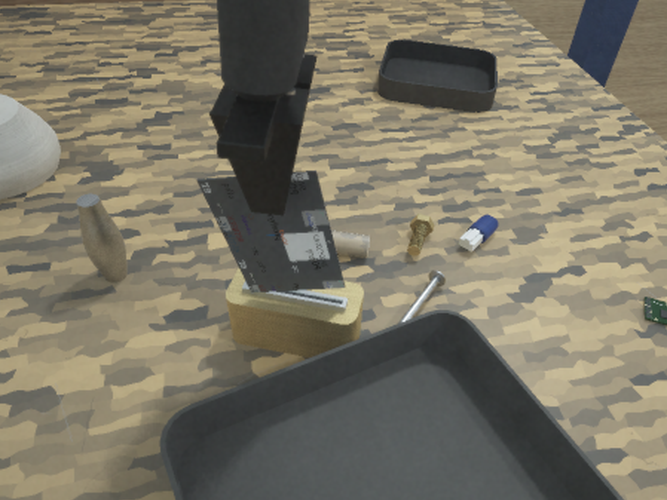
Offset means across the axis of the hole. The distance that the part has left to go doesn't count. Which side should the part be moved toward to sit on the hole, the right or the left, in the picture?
left
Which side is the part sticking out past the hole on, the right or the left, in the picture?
right
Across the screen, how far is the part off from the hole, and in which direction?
1.8 mm to the right
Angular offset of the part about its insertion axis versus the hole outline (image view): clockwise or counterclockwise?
counterclockwise
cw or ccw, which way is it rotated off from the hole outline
ccw
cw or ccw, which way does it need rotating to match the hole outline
cw
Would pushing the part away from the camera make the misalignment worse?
No
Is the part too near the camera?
Yes
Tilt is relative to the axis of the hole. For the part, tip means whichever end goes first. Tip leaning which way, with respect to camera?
Away from the camera.
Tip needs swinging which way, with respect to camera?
Toward the camera.
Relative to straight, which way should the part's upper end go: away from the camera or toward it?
Its upper end should go away from the camera.
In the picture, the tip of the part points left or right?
right
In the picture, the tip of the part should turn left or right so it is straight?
left
